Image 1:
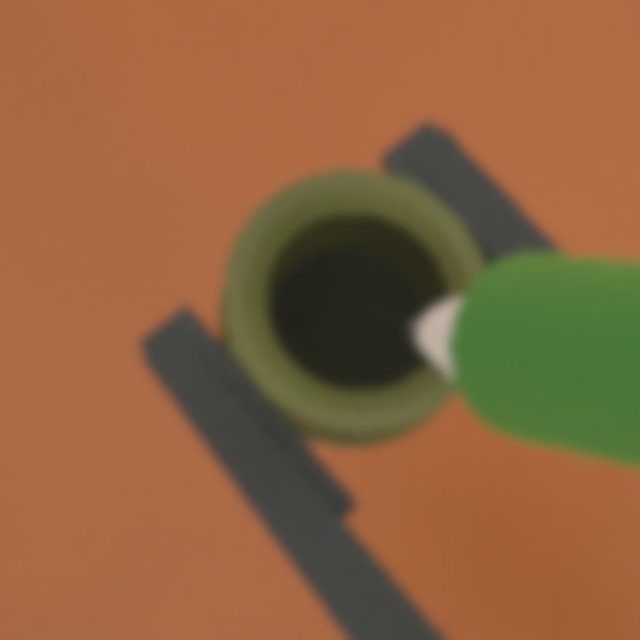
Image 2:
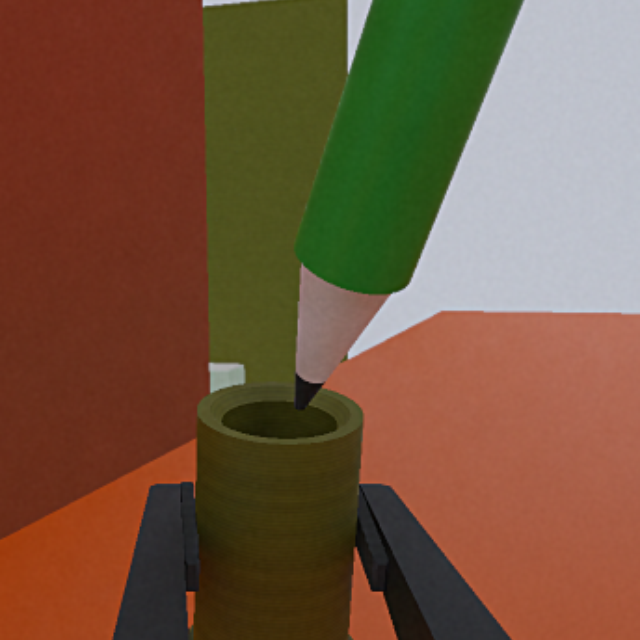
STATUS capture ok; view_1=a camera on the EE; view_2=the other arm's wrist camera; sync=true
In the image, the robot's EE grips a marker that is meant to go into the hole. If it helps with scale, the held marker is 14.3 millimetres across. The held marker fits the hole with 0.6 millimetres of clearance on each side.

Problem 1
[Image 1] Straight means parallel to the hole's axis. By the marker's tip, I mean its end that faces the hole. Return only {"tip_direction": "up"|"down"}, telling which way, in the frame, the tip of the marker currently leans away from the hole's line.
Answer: {"tip_direction": "up"}
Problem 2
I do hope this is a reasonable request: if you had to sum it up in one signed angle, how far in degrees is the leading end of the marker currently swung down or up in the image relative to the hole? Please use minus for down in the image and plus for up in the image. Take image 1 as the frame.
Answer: +6°
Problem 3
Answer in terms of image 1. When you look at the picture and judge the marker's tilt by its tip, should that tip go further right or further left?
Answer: The tip should go further right.
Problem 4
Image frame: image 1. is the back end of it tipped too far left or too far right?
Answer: right
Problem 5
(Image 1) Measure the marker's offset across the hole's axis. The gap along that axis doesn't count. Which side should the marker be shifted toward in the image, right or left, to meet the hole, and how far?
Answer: Left, 4.5 mm
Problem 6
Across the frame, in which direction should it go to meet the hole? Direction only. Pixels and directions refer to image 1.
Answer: left
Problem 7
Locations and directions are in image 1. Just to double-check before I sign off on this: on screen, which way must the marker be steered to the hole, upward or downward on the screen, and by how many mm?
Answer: Upward, 2.5 mm
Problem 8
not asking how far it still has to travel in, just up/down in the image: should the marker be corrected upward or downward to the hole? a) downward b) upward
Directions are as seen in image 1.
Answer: b
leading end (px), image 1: [415, 330]
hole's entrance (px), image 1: [359, 301]
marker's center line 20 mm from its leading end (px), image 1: [520, 346]
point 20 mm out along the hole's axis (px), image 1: [368, 284]
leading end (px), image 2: [299, 406]
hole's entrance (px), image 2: [279, 410]
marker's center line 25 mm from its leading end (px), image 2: [358, 243]
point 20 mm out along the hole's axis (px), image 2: [285, 266]
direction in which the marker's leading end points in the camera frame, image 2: [-0.20, 0.77, 0.60]
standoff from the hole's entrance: 2.5 mm
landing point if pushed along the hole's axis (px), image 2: [298, 424]
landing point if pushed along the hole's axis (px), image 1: [414, 331]
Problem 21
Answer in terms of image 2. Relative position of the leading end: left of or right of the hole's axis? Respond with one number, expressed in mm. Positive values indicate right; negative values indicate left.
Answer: 2.5
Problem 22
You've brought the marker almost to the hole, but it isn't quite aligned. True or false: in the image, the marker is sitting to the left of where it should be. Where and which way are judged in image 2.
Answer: False
